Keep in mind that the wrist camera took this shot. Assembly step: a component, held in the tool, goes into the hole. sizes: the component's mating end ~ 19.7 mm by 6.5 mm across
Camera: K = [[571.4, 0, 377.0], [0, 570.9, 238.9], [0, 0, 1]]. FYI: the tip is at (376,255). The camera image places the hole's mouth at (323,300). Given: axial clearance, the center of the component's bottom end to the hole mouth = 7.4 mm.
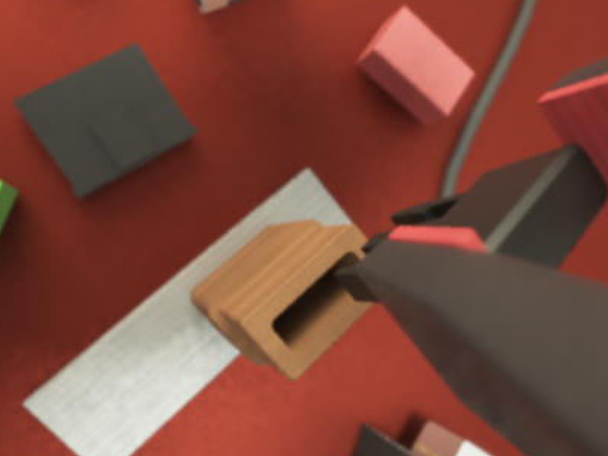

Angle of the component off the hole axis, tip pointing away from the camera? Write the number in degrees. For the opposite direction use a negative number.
-5
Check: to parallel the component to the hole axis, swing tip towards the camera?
No
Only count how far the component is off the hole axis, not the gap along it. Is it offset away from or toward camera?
Away
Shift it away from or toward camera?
Toward
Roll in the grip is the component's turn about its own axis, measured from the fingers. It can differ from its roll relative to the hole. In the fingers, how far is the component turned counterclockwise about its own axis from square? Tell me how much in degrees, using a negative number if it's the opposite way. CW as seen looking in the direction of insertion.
0
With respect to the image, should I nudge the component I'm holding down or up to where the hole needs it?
down
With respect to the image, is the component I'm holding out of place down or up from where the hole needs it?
up
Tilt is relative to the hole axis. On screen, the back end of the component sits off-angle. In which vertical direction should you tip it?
Down
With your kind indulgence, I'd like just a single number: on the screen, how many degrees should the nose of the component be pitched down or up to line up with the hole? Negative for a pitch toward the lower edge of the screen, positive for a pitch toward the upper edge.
+7°
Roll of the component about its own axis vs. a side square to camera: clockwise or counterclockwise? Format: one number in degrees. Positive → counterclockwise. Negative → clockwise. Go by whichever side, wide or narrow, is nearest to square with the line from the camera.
32
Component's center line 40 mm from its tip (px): (542,224)
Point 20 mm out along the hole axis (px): (366,311)
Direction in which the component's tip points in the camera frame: [-0.50, 0.12, 0.86]
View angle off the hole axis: 20°
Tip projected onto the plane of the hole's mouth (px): (361,255)
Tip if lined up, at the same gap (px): (337,304)
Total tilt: 8°
